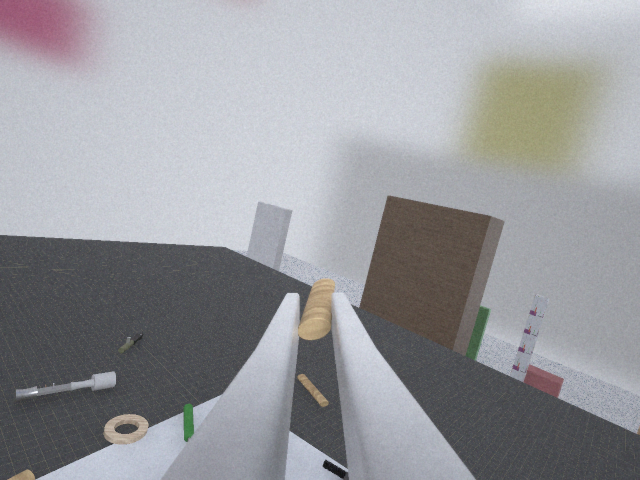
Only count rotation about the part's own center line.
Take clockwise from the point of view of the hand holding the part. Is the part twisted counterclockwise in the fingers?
Yes
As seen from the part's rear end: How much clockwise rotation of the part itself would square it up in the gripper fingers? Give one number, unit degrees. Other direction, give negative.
+16.5
